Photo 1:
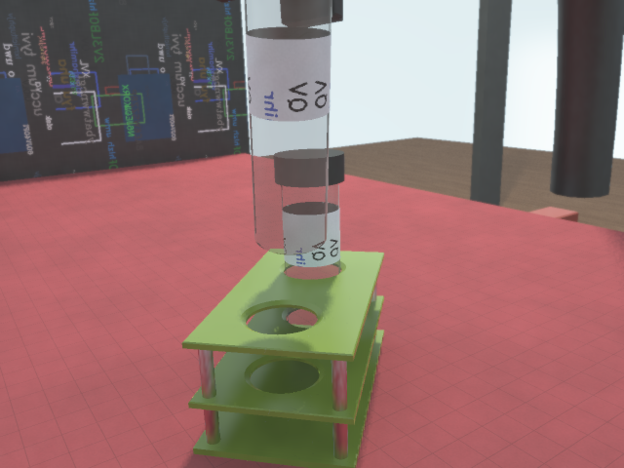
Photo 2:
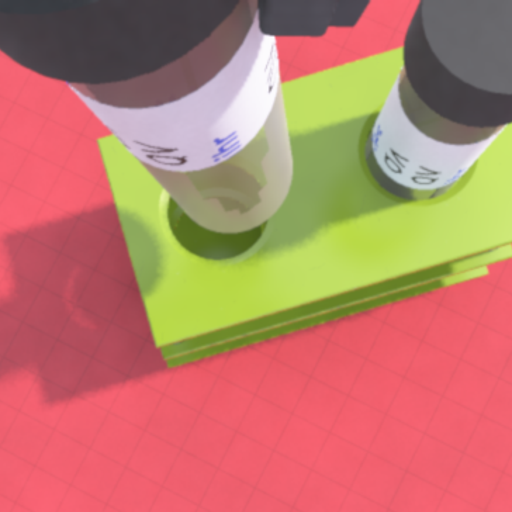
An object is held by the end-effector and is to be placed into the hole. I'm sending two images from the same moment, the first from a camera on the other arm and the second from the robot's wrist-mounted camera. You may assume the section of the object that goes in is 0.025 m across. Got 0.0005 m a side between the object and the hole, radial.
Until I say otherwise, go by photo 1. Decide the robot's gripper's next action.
Tilt the object's upper end 12 deg further from the camera, pivoting on its bottom. Shift the object 5 mm to the left and 1 mm nearer to the camera. Then slide it straight in.
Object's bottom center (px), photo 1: (290, 238)
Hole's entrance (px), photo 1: (281, 316)
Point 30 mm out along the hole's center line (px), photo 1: (277, 236)
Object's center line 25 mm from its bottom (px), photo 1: (290, 171)
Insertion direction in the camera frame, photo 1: [0.03, 0.96, 0.28]
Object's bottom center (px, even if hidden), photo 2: (232, 173)
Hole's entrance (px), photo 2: (217, 208)
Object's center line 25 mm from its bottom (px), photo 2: (212, 132)
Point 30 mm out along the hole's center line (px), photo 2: (217, 155)
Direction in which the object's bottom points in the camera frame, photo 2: [0.21, -0.03, 0.98]
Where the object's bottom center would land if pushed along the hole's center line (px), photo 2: (229, 221)
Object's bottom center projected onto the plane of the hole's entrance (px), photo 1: (294, 314)
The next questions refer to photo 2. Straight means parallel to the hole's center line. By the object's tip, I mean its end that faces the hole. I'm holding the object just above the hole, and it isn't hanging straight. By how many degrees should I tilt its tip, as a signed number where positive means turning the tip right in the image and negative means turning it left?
-9°
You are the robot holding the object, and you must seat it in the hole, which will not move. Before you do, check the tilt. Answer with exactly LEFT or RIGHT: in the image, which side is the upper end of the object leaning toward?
LEFT
